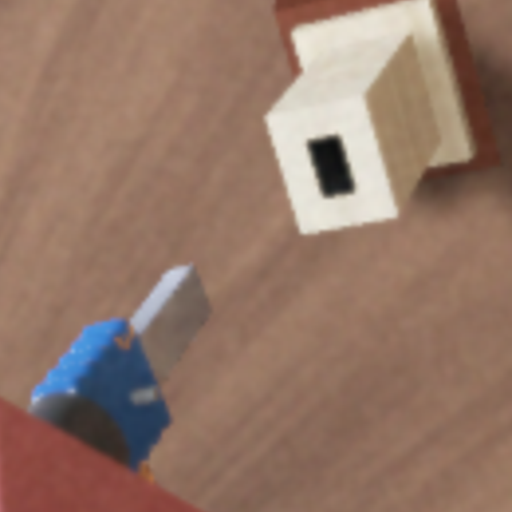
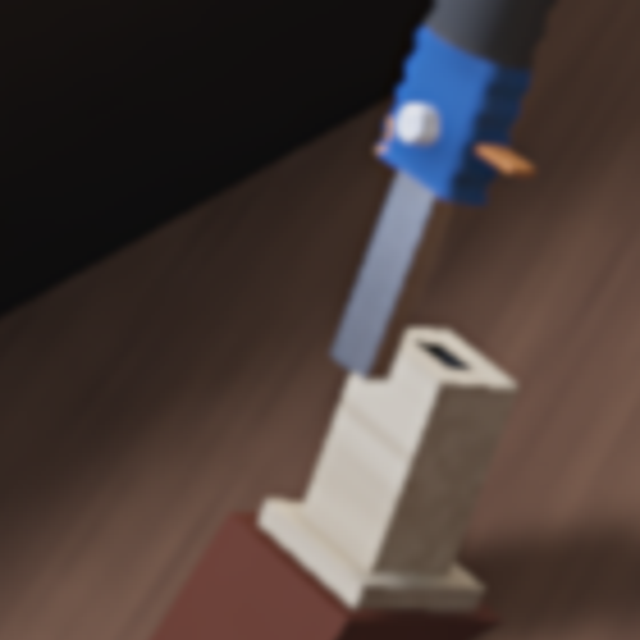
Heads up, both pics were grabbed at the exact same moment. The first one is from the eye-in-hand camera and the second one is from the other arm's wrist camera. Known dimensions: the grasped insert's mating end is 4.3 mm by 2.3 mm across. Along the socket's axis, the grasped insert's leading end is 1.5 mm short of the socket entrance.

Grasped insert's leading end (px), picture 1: [191, 290]
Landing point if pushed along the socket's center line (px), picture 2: [352, 388]
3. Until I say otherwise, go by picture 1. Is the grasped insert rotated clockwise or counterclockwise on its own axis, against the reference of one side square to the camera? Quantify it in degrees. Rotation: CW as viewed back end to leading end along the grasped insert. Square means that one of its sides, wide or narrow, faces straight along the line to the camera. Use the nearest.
35.8 deg clockwise
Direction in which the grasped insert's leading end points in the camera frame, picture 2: [-0.39, 0.89, 0.25]
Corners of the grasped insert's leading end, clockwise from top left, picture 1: [168, 269], [194, 263], [213, 311], [188, 317]
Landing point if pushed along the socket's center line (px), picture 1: [197, 282]
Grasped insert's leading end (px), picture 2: [359, 369]
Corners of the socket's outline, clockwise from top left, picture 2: [411, 340], [441, 343], [477, 371], [447, 369]
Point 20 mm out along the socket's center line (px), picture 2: [532, 116]
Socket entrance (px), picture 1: [331, 166]
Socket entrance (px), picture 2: [444, 356]
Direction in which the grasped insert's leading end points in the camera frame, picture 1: [0.39, -0.42, 0.82]
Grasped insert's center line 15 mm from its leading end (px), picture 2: [429, 181]
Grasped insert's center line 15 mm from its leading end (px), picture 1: [127, 376]
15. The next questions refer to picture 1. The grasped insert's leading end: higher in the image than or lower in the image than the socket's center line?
Lower
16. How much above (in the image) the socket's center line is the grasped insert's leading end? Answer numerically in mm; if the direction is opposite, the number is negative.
-12
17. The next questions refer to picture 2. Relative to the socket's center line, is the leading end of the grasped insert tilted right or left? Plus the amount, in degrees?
0.6 deg left
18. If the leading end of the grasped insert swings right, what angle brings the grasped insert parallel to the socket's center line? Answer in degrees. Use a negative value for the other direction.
0.6
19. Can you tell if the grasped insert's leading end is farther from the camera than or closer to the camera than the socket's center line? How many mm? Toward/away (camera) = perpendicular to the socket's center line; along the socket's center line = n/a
14 mm closer
